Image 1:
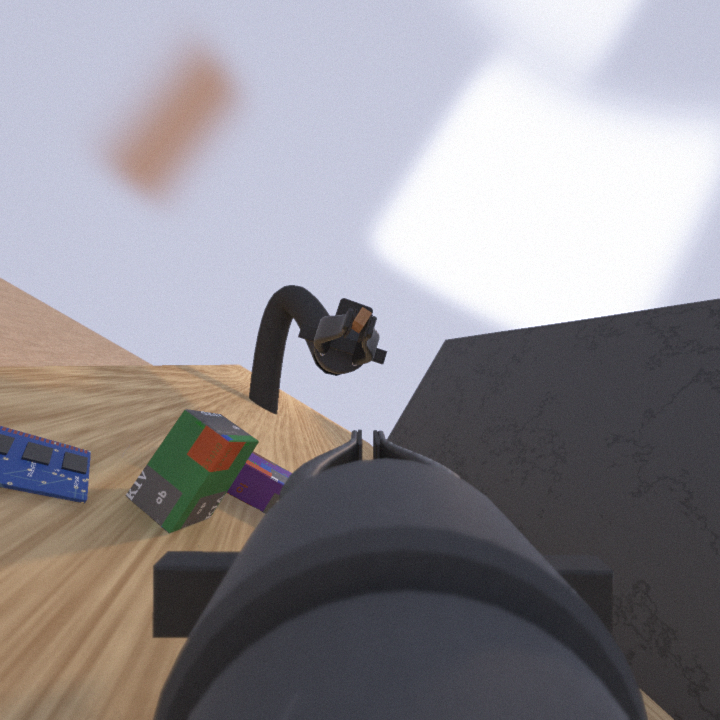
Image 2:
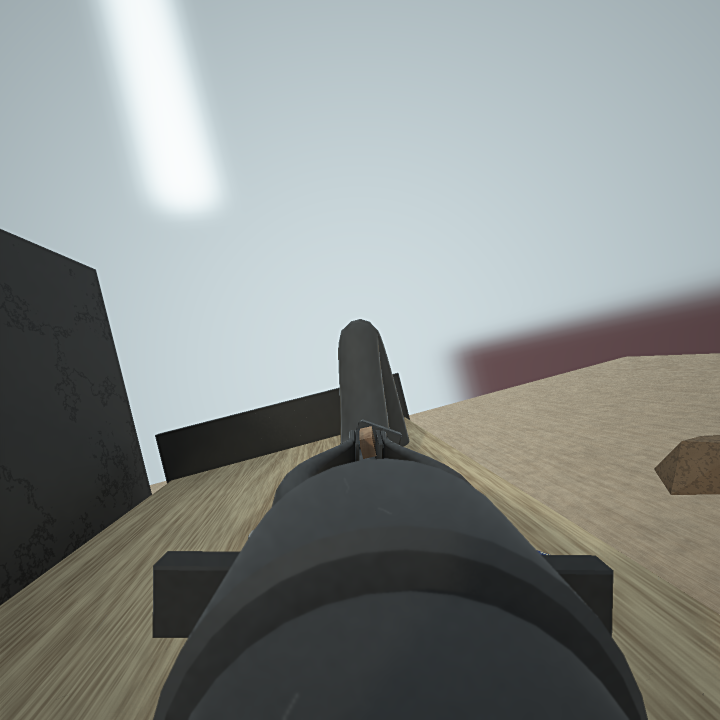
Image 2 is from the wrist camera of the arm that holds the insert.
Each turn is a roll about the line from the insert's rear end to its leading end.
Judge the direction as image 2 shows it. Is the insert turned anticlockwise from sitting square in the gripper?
yes
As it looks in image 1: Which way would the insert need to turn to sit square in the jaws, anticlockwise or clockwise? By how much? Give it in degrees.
anticlockwise, 14.7 degrees
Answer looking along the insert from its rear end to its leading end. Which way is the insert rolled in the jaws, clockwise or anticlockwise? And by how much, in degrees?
anticlockwise, 14.7 degrees
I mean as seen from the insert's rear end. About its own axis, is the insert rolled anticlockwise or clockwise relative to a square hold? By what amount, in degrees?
anticlockwise, 14.7 degrees
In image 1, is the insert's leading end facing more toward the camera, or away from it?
toward
